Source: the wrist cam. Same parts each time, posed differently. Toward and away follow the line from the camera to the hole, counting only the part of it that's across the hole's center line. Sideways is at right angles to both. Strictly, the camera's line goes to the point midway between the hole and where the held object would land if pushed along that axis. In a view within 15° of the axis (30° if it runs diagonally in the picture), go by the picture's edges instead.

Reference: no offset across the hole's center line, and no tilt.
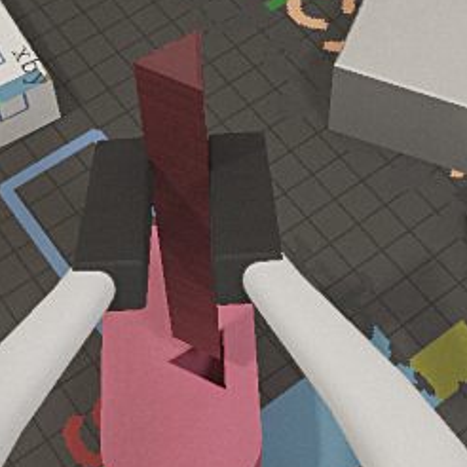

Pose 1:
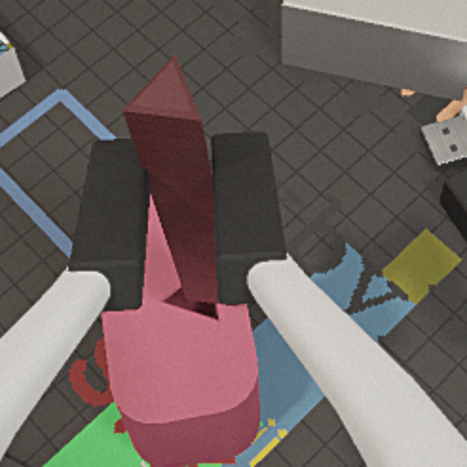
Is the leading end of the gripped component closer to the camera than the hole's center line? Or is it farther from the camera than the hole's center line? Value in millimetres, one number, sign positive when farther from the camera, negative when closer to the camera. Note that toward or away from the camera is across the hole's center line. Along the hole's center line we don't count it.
-7.6

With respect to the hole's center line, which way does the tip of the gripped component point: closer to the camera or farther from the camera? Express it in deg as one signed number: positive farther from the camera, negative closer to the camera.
5

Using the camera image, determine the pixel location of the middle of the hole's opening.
(196, 294)

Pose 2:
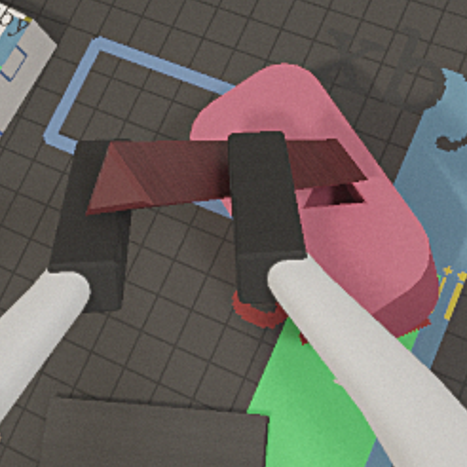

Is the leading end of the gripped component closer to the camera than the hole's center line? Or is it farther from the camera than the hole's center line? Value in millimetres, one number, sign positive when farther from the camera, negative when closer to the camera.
0.5

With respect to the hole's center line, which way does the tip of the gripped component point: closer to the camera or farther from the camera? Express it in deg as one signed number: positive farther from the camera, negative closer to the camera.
11

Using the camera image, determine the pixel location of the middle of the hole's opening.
(333, 186)

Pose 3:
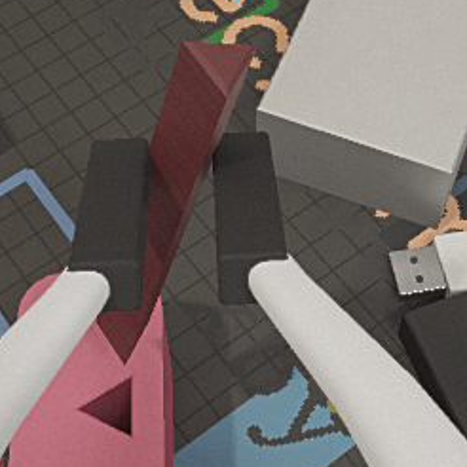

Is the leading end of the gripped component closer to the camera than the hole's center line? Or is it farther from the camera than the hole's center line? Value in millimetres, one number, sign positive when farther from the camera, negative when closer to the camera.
3.7

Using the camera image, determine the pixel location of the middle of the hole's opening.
(113, 406)

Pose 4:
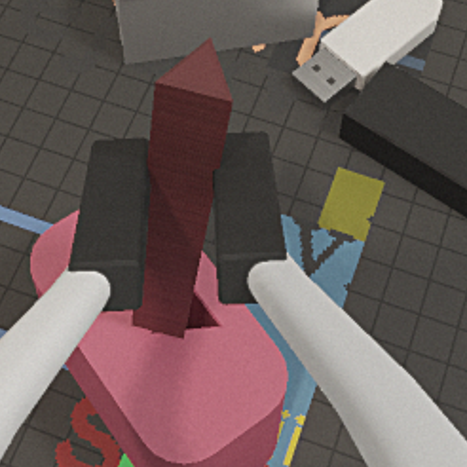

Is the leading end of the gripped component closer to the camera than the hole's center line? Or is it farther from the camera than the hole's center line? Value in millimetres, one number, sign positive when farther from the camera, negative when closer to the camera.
-1.6

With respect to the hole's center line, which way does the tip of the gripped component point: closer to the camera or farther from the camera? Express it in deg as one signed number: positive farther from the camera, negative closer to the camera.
1

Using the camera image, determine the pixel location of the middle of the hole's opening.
(185, 310)

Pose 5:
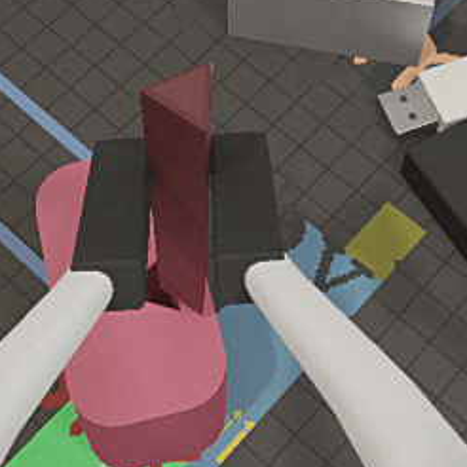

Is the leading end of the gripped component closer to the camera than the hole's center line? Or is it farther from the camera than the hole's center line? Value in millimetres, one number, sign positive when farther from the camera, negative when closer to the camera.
-3.3

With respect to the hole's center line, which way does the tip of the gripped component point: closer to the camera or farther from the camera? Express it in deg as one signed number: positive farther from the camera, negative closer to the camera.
4

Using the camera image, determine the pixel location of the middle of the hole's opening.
(155, 284)
